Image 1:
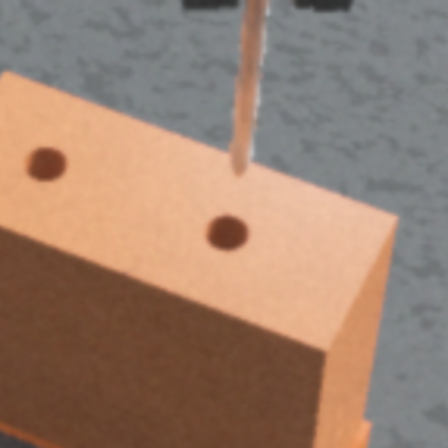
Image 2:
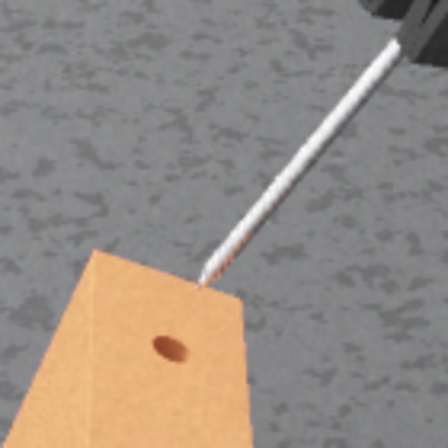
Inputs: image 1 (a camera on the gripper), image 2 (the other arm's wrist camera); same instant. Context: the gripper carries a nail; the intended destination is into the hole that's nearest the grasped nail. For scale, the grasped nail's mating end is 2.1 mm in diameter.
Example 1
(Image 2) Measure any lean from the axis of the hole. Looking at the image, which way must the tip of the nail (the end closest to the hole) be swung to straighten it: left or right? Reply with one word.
right
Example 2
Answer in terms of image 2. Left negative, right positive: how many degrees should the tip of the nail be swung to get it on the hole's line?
13°
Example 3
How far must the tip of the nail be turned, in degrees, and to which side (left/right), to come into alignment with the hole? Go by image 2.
13 degrees, right
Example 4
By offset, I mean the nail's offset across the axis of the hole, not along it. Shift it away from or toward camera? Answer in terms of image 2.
Toward
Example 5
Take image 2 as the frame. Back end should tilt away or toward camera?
toward
